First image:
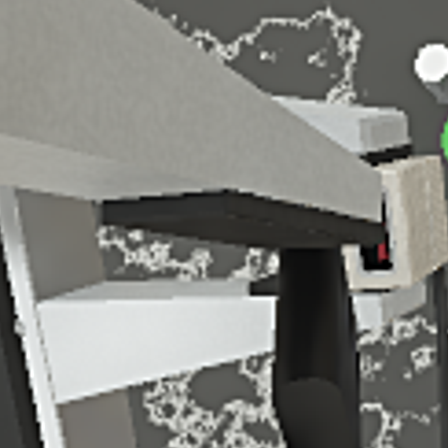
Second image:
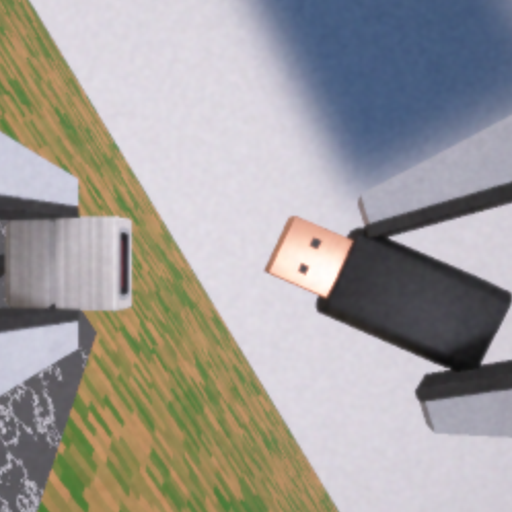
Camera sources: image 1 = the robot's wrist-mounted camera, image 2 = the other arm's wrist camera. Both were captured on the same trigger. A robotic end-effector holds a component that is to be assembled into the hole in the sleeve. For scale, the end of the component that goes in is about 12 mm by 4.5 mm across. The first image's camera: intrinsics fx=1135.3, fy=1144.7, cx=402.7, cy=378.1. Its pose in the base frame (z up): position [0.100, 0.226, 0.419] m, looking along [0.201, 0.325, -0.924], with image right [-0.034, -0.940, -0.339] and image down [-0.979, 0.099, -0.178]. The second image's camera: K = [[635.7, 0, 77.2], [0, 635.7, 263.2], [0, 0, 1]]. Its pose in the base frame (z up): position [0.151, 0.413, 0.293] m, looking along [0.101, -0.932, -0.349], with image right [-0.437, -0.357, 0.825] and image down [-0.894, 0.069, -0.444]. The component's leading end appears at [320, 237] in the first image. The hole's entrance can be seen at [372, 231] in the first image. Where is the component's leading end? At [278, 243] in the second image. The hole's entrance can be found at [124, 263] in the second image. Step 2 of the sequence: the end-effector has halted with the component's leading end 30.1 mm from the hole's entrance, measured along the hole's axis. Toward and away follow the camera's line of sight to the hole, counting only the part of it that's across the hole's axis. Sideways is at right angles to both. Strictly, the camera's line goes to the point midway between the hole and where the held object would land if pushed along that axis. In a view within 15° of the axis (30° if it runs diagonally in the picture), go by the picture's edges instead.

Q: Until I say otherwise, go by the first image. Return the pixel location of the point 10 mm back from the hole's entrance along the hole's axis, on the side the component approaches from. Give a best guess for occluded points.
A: [351, 242]

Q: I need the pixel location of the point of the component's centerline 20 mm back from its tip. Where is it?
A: [319, 323]

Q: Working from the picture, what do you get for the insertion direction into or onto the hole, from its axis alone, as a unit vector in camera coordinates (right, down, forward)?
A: [0.31, -0.28, 0.91]

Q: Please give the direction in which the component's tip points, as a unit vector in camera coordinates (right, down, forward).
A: [-0.05, -0.62, 0.78]

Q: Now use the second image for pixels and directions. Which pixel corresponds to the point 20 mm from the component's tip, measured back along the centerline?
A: [376, 285]

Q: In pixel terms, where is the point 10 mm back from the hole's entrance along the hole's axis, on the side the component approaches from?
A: [171, 263]

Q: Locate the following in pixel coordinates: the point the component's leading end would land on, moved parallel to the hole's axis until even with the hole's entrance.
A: [129, 245]

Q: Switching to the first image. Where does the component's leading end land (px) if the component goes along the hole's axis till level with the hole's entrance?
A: [390, 206]

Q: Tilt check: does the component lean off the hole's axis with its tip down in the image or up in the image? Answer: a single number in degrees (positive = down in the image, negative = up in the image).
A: -28

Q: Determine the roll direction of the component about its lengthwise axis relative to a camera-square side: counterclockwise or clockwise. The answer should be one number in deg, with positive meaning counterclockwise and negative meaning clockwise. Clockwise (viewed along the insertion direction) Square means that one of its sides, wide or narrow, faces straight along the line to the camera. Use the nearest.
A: 12

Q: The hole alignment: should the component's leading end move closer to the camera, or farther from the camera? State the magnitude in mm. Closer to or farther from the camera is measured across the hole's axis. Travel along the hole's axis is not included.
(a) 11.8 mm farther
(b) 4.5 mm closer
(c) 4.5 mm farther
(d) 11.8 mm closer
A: c

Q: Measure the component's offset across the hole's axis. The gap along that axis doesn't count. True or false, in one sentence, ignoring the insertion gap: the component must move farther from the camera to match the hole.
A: True, it must move farther from the camera.

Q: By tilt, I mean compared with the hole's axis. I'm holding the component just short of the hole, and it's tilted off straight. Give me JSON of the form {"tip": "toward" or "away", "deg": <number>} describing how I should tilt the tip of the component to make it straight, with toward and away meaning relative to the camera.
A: {"tip": "toward", "deg": 9}

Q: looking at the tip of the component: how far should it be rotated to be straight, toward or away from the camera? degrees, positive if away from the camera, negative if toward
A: -9°

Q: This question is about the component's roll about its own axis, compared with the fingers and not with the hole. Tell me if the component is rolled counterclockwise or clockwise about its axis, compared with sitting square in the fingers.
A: Counterclockwise

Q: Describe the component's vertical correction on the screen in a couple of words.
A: Move it down

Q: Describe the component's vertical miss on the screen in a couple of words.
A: Too far up

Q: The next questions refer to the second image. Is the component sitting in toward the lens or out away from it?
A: out

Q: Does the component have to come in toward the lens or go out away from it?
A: in
